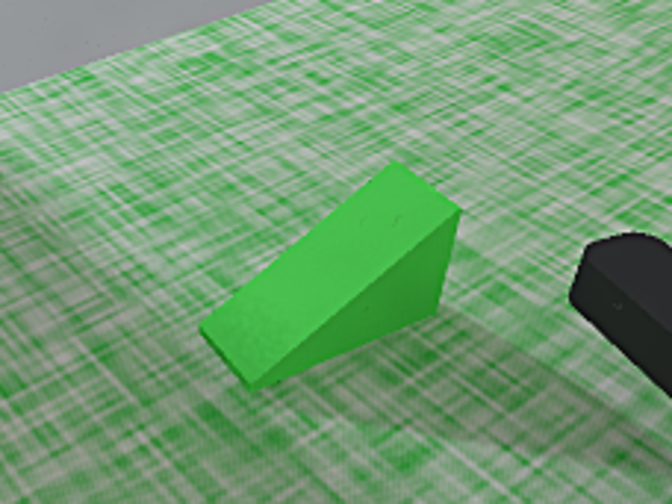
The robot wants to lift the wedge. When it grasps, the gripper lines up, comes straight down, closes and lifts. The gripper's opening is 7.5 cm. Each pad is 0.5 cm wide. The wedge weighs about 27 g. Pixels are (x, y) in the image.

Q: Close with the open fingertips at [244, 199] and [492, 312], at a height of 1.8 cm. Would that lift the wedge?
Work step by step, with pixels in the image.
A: Way in: clear.
The fingers overlap it by 1.4 cm from their tips.
Width at the pads: 2.7 cm
Once gripped, the pads press on it about 20° from head-on.
Weight: about 27 g
Center of mass: [349, 278], 0.6 cm horizontally from the middle of where it's gripped
The pads can hold that.
Answer: Yes.
